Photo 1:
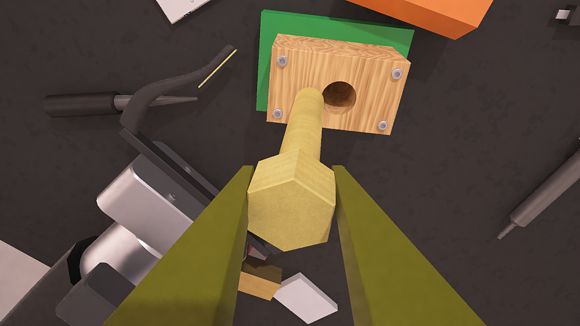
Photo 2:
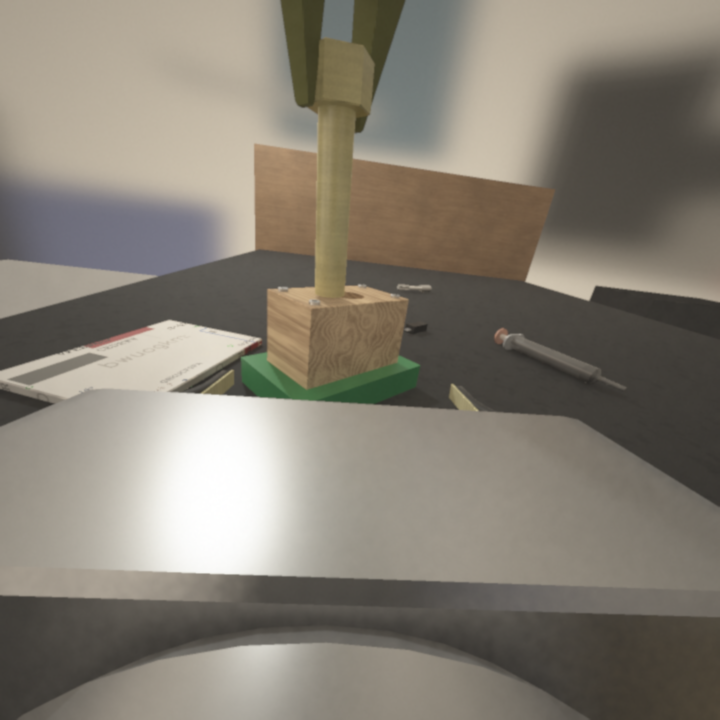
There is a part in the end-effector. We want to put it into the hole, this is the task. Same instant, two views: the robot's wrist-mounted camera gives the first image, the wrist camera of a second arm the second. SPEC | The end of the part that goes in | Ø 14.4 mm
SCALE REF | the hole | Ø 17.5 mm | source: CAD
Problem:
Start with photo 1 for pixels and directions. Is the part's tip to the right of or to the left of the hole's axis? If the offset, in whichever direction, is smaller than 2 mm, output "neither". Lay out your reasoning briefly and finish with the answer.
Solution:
Leading end at [309, 101], hole at [338, 98]
Gap along the axis ≈ 2.0 mm
Pushed straight in, it lands at [309, 100]
Its miss has a component of 29.3 px to the left
Scale that way ≈ 2.03 px/mm
Offset = 29.3 / 2.03 = 14.4 mm
Answer: Left
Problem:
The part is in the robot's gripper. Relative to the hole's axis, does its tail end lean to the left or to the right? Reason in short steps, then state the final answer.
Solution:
Leading end at [309, 101]
50 mm back along its center line: [300, 150]
If it were straight, that would be at [310, 149]
The difference has a component of 10.6 px to the left
At about 2.77 px/mm, that's 10.6 / 2.77 = 3.8 mm
Its tail end leans asin(3.8 / 50) = 4° that way, so its leading end points to the right
Answer: Left
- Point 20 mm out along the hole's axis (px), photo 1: [342, 113]
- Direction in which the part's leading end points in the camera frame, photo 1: [0.11, -0.52, 0.85]
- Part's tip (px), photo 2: [329, 293]
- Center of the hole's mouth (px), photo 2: [348, 295]
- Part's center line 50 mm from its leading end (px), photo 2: [334, 173]
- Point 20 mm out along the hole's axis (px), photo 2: [352, 255]
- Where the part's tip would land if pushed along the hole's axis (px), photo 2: [329, 297]
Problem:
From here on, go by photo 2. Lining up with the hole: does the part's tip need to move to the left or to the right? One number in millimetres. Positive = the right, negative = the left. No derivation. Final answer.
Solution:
9.3
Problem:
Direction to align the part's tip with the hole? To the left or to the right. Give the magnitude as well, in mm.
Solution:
Right, 9.3 mm
